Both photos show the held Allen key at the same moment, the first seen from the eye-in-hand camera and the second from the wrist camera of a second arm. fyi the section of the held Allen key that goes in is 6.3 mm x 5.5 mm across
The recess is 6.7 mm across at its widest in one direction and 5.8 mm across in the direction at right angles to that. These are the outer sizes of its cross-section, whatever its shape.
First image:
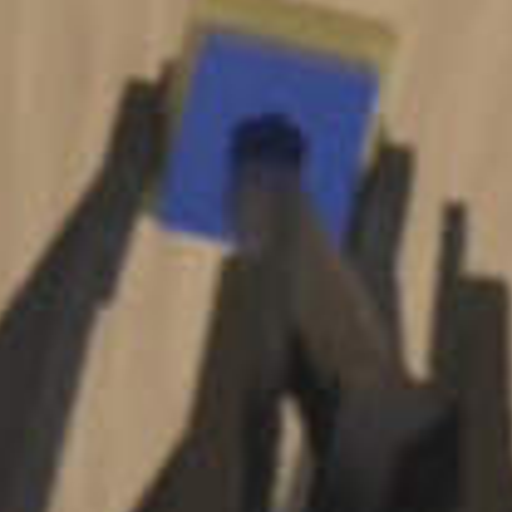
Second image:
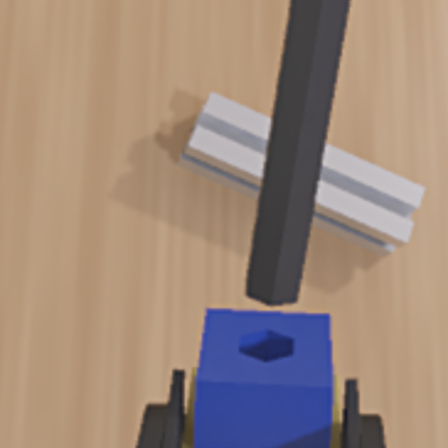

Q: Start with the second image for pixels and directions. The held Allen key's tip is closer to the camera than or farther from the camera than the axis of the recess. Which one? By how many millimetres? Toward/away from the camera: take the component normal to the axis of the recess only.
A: Closer, 2 mm

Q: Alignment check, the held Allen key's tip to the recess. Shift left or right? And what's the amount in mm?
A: 0 mm

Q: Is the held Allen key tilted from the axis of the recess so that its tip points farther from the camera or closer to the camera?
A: Closer
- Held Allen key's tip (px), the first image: (261, 195)
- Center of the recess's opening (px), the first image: (266, 153)
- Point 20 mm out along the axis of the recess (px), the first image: (261, 210)
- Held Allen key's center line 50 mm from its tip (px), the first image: (351, 388)
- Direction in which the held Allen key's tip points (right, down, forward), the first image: [-0.13, 0.03, 0.99]
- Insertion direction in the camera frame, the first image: [-0.02, 0.02, 1.00]
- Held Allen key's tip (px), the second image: (270, 294)
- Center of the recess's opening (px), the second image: (266, 345)
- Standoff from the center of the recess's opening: 7 mm
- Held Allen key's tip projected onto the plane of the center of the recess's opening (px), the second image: (267, 354)
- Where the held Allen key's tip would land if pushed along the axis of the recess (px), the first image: (263, 176)

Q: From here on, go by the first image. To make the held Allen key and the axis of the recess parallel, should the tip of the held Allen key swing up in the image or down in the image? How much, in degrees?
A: Up, 1 deg

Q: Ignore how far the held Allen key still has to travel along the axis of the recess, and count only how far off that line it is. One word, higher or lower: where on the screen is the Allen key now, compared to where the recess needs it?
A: lower
